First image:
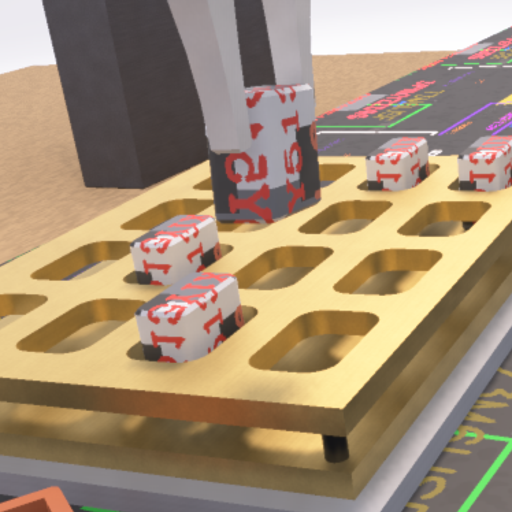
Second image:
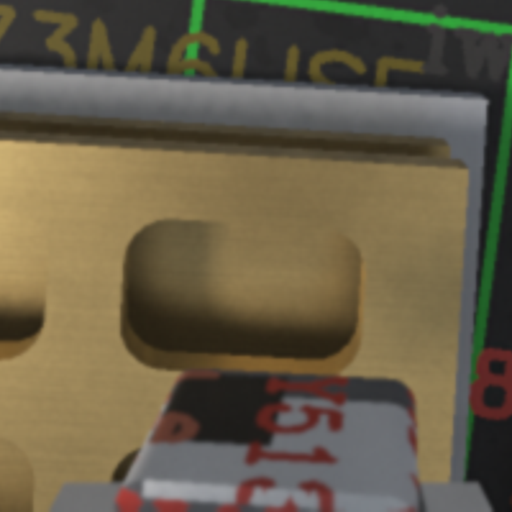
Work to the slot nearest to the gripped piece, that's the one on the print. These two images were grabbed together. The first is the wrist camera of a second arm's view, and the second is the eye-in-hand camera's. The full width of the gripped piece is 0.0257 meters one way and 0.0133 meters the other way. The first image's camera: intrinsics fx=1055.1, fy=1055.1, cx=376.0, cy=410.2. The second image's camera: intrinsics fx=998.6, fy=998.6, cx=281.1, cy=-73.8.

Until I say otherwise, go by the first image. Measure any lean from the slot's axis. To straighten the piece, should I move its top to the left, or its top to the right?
Top to the left
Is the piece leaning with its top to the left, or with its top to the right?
Top to the right
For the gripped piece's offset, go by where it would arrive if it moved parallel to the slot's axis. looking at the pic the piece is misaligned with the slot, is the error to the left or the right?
to the left
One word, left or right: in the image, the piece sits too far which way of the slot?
left
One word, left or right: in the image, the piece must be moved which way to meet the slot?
right
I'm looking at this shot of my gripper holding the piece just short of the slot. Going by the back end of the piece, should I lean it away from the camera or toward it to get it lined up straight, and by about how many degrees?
Toward the camera, 6.6°
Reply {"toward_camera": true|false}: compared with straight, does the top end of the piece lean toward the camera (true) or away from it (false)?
{"toward_camera": false}
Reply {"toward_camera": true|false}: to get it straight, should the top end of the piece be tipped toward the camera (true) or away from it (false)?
{"toward_camera": true}
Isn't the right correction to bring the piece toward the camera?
No
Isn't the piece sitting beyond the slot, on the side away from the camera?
No
